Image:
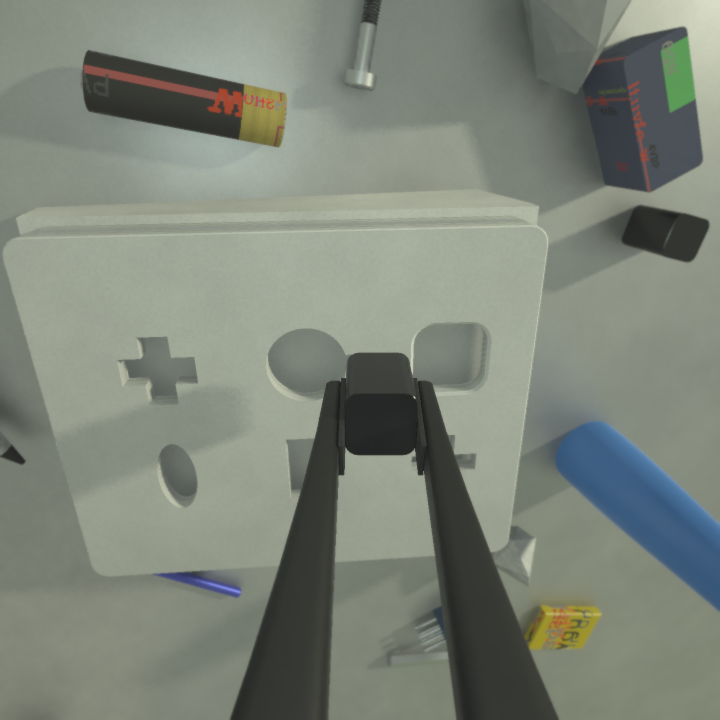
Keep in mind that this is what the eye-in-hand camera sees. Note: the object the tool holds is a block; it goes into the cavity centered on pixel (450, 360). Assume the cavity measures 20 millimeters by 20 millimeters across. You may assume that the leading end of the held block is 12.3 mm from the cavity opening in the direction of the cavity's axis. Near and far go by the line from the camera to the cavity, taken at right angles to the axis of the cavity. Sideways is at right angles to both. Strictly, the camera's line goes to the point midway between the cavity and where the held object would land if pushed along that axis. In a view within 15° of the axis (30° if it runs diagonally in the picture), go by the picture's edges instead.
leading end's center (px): (377, 380)
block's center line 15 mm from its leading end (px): (380, 411)
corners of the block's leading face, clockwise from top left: (346, 352), (410, 352), (407, 407), (347, 407)
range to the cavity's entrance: 14.5 cm
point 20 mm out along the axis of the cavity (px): (469, 395)
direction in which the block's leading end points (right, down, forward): [0.00, -0.41, 0.91]
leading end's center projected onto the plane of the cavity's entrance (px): (373, 360)
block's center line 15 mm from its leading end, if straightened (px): (385, 411)

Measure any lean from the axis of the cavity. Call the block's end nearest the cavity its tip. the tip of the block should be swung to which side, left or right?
left

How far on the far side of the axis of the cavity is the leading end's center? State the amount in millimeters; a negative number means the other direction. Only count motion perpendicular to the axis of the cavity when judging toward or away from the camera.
-8.4

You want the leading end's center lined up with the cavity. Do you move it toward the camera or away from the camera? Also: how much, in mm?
away, 8.4 mm

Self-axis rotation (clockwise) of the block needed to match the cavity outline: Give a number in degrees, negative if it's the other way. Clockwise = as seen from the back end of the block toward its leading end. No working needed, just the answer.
-1

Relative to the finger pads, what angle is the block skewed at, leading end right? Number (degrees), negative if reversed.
0

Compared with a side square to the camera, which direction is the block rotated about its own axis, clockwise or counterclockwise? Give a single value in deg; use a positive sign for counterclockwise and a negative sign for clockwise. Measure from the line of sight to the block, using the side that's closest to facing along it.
-4
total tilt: 4 deg
